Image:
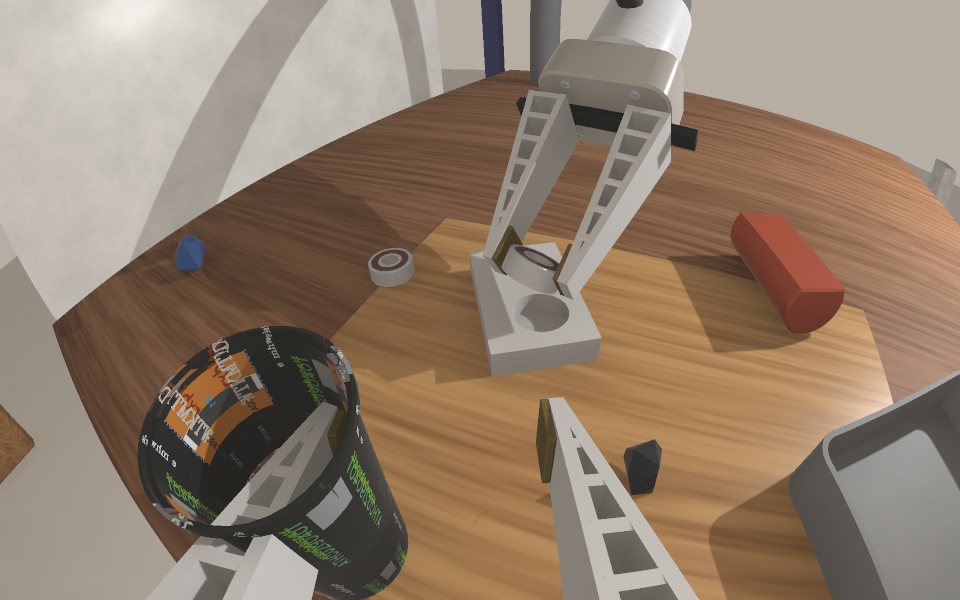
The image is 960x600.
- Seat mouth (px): (540, 311)
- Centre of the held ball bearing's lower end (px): (529, 278)
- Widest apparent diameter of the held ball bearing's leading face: 60 px
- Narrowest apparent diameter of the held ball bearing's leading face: 17 px
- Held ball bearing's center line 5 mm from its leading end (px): (534, 267)
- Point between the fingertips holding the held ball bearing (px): (528, 277)
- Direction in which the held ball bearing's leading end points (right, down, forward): [-0.38, 0.85, 0.37]
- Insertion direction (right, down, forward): [0.06, 0.77, 0.64]
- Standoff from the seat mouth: 0.0183 m
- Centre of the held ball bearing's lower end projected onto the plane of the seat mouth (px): (528, 311)
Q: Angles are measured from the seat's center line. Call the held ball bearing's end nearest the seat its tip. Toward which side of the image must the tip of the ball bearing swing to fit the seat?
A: Right
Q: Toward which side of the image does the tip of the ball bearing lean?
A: Left
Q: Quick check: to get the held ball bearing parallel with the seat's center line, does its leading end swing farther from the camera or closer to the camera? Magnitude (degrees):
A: Farther, 20 deg
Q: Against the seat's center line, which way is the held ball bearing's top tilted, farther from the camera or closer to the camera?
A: Farther
